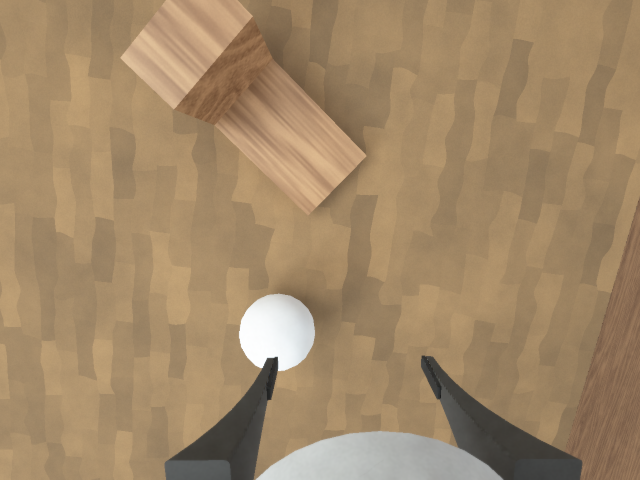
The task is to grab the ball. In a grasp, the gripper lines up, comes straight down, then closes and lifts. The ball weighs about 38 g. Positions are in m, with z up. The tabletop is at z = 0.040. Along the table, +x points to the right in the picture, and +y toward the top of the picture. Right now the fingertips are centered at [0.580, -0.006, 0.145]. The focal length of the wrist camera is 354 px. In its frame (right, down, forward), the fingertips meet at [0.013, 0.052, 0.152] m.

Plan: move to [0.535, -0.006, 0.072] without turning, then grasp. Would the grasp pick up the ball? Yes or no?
No
